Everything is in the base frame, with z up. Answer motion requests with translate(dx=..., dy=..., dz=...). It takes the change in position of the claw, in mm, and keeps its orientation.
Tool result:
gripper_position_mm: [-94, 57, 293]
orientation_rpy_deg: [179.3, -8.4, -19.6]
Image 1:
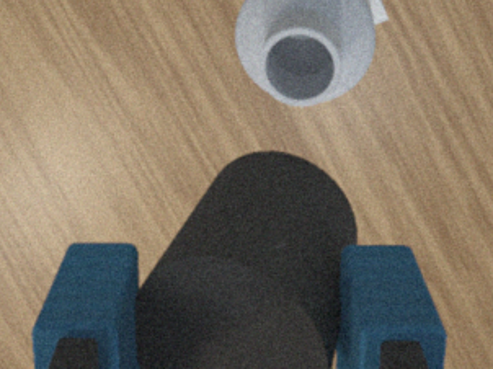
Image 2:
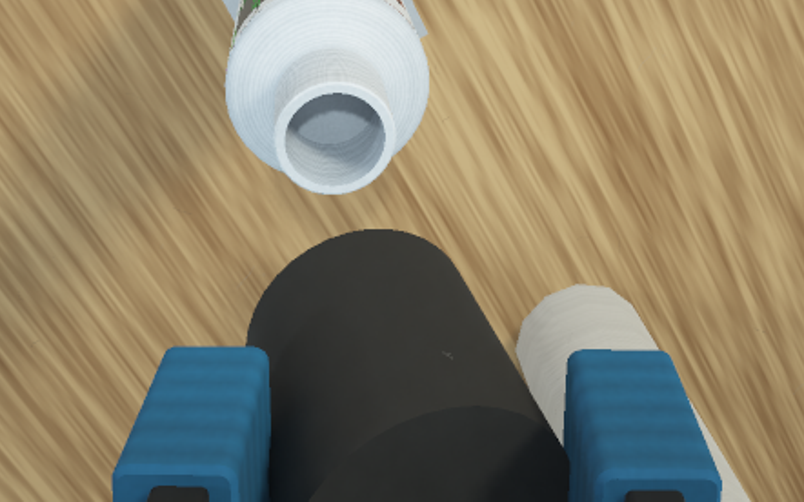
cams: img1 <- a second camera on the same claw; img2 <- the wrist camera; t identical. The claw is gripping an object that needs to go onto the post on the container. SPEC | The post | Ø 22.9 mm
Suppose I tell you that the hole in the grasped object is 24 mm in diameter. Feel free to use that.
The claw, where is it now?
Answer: [-94, 57, 293]
